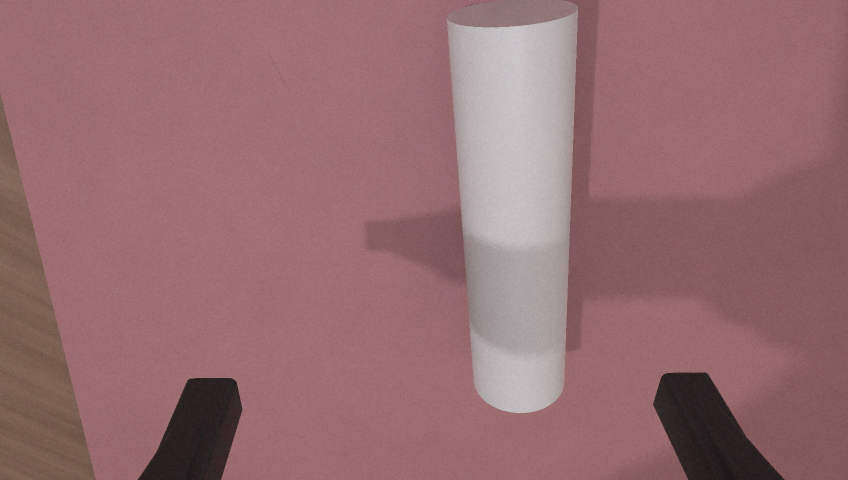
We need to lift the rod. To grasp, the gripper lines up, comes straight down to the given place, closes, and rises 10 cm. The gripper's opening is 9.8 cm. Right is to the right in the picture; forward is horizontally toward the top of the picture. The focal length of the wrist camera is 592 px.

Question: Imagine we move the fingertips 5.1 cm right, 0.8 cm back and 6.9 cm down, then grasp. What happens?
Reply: It's held firmly, and lifts cleanly.

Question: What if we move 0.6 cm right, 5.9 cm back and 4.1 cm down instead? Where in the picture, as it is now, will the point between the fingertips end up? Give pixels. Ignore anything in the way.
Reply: (455, 425)
